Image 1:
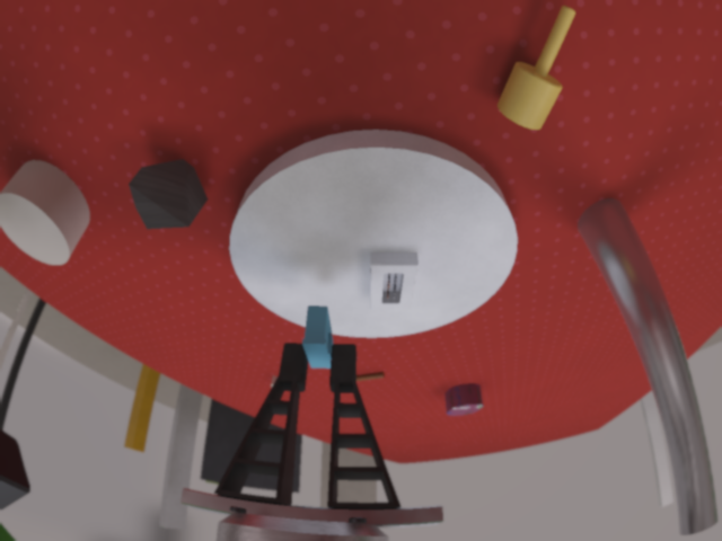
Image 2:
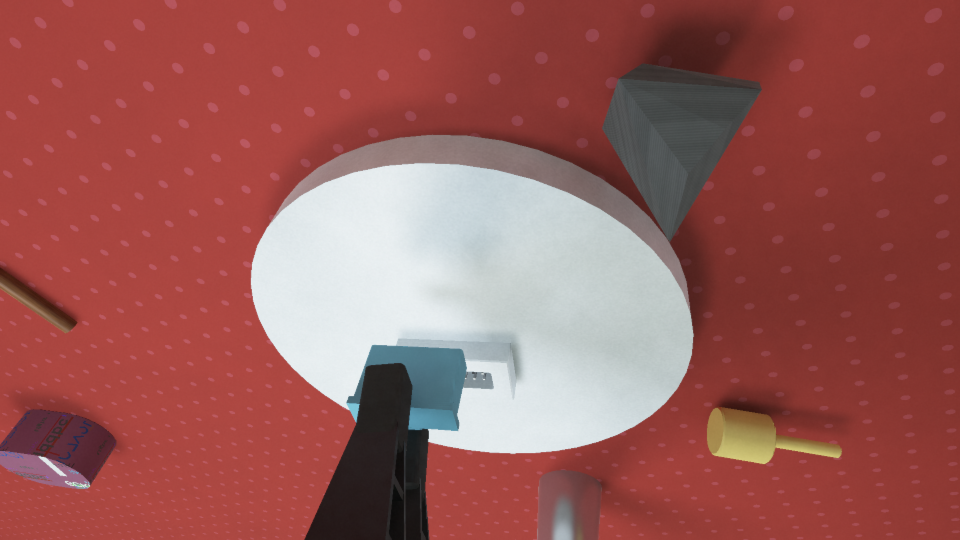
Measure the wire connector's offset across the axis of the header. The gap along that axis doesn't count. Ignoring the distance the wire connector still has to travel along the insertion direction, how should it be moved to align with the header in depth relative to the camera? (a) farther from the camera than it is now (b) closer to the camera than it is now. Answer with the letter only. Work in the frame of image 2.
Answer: a
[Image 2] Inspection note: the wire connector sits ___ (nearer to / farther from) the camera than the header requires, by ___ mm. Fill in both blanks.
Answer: Nearer to, 29.9 mm
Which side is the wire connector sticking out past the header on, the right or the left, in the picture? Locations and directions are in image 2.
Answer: left
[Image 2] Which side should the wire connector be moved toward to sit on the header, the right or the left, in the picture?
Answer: right
